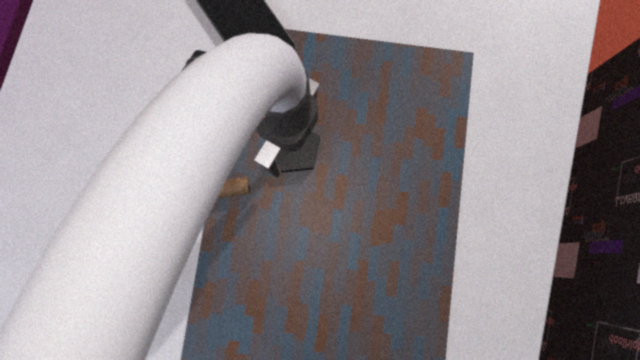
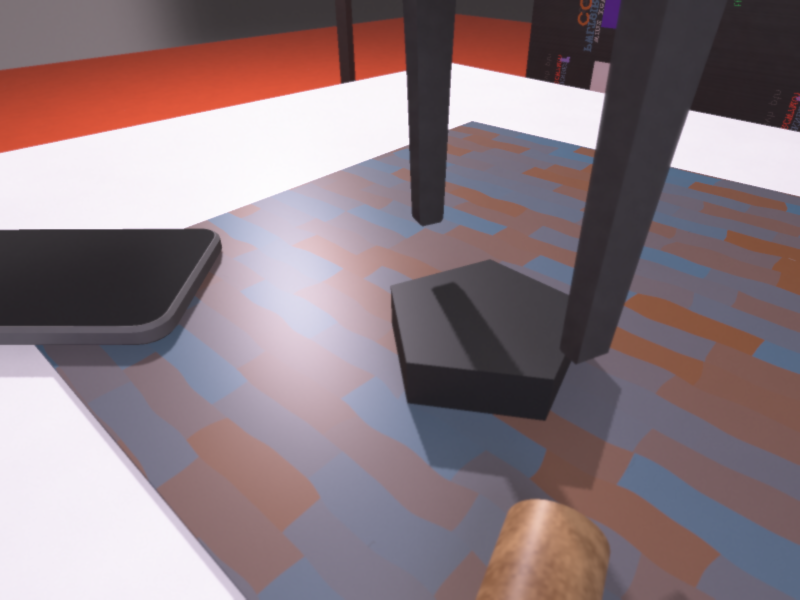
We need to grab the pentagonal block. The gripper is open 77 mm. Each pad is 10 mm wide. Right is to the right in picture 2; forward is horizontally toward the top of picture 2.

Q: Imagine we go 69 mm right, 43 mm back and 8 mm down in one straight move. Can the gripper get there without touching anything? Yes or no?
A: Yes
